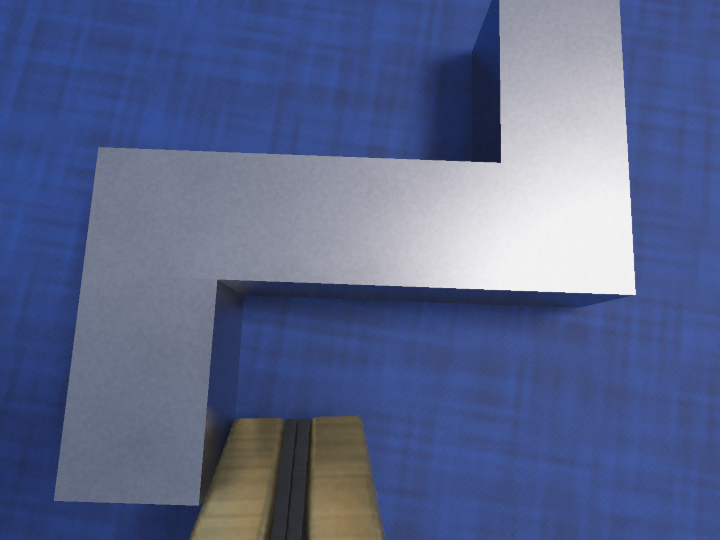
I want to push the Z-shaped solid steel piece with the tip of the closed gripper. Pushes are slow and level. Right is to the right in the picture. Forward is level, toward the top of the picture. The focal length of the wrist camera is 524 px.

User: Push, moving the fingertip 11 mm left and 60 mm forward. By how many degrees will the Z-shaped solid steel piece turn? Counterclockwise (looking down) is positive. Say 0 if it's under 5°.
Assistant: -33
